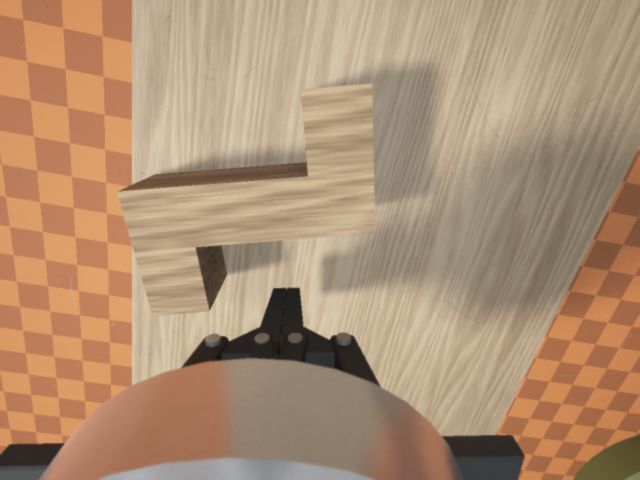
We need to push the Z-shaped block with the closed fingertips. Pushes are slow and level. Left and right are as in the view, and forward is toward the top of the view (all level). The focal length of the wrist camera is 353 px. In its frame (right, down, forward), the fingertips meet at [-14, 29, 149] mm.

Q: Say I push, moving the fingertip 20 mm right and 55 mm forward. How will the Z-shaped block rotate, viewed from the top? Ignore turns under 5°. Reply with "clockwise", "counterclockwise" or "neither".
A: counterclockwise
